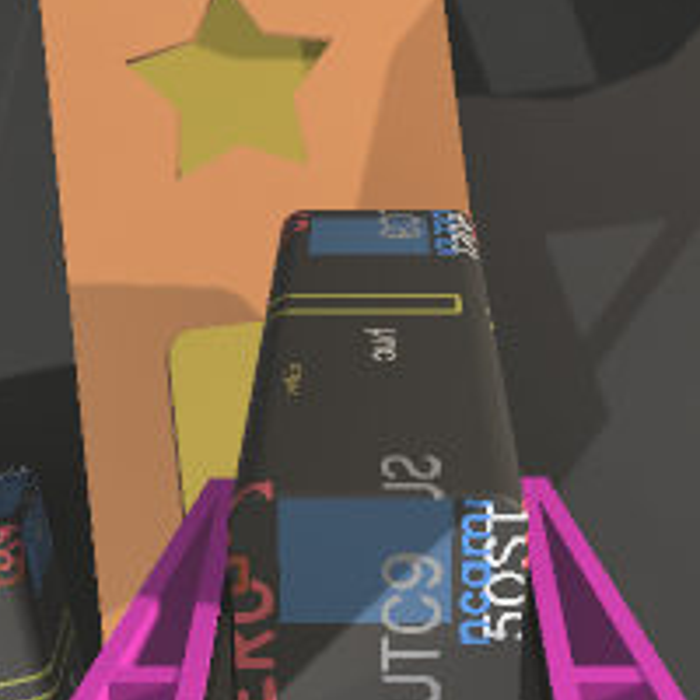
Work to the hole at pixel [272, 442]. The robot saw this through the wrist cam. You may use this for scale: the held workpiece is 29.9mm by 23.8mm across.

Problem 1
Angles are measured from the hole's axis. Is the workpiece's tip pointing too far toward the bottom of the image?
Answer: No
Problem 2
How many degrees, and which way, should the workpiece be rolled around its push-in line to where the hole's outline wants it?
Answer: 6° counterclockwise.
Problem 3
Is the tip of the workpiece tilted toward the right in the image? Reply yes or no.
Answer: yes
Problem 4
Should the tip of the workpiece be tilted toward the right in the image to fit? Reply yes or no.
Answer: no
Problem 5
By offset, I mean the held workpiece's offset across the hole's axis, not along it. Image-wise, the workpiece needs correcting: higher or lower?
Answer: Lower
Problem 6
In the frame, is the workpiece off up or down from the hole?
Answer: up
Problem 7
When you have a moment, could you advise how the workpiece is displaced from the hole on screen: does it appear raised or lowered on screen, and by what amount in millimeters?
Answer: Raised, 16.4 mm
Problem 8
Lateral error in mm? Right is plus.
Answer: 13.2 mm
